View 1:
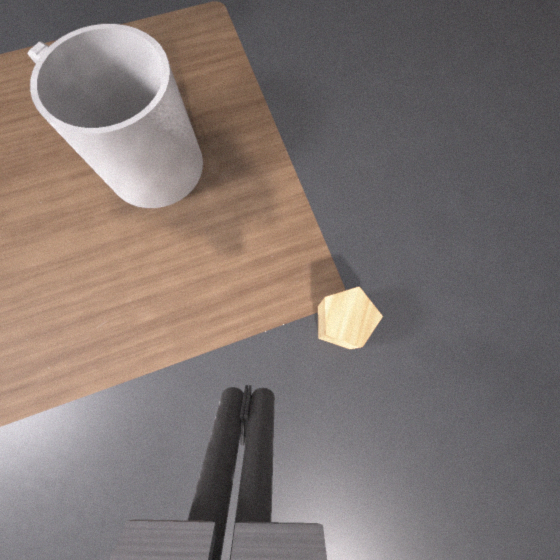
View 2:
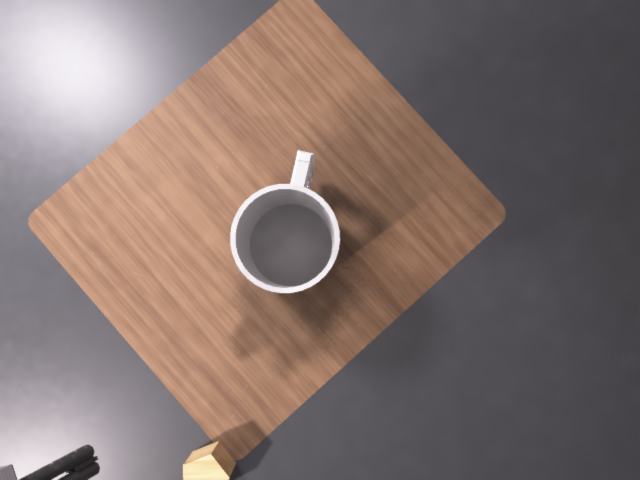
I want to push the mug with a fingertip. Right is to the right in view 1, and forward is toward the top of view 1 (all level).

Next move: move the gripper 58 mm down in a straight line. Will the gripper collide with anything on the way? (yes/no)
no
